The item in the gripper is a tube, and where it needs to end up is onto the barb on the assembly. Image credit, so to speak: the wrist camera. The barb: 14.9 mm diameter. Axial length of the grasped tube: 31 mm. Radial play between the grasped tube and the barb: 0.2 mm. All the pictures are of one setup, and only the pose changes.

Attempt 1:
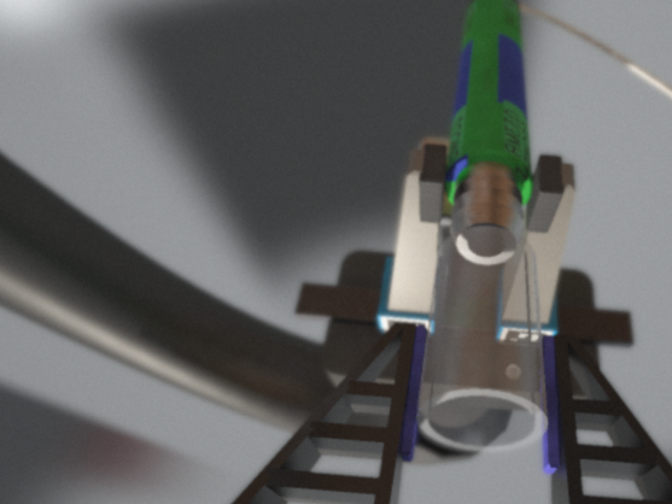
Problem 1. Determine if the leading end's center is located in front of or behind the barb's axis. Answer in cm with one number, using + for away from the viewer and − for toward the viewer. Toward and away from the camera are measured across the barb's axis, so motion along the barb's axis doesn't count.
0.0
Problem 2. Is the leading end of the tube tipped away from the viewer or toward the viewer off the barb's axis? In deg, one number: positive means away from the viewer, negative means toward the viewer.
0
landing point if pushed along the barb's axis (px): (486, 244)
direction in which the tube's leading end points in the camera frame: [0.06, -0.65, 0.76]

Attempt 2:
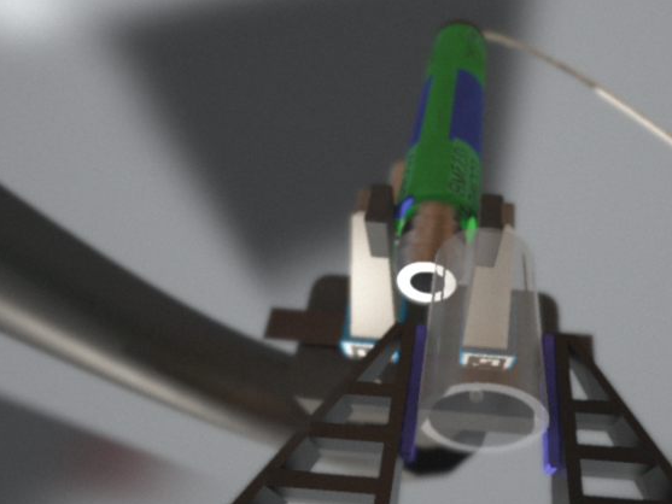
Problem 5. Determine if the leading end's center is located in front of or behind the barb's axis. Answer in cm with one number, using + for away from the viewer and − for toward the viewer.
-0.9
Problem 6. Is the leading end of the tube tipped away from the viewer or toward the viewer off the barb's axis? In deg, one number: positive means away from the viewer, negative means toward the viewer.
+2
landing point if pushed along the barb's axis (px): (484, 257)
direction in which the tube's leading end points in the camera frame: [0.05, -0.61, 0.79]
